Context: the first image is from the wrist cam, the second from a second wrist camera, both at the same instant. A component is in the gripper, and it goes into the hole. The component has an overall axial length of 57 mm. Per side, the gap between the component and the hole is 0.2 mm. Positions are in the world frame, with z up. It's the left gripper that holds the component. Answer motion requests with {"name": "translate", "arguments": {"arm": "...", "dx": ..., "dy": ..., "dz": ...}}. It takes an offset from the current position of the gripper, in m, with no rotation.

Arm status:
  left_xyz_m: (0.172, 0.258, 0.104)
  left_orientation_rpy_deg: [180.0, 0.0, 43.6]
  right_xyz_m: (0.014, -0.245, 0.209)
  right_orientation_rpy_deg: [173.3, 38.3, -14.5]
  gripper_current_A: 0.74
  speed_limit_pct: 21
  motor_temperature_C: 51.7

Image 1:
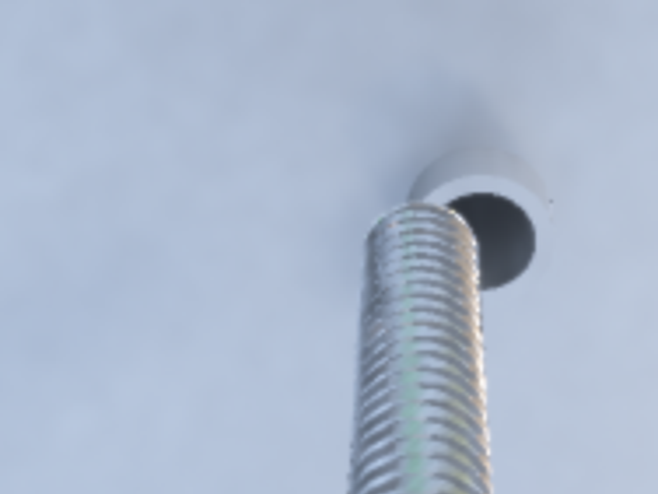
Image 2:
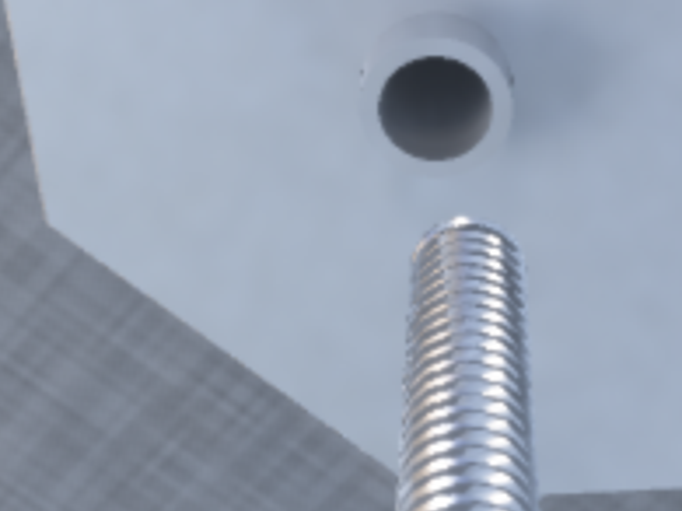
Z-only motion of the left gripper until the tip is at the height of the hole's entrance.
{"name": "translate", "arguments": {"arm": "left", "dx": 0.000, "dy": 0.000, "dz": -0.011}}

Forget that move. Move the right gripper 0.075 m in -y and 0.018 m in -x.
{"name": "translate", "arguments": {"arm": "right", "dx": -0.018, "dy": -0.075, "dz": 0.000}}
